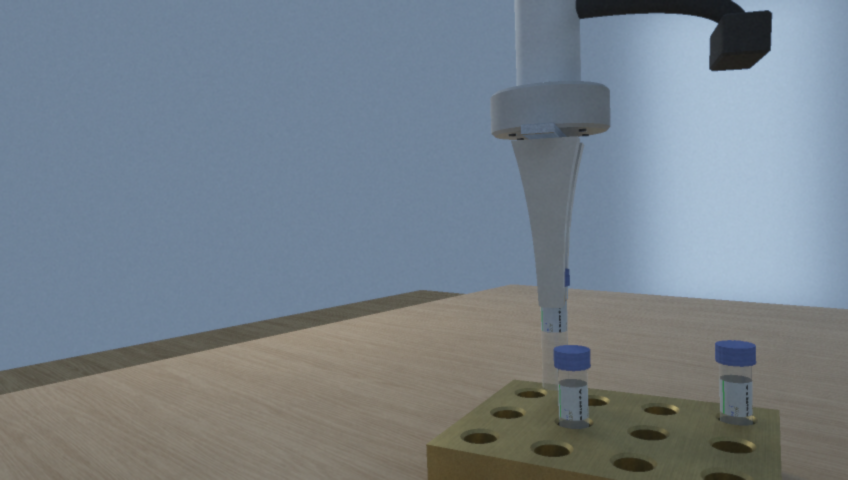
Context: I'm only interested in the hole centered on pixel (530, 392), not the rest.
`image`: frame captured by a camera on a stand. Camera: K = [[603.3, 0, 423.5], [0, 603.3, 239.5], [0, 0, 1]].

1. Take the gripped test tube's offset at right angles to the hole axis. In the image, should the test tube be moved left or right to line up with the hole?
Left
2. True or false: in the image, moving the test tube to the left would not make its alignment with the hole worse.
True
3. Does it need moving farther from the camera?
Yes.
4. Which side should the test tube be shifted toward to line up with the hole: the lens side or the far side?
the far side
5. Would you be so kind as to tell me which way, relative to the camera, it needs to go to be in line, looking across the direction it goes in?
Away from the camera
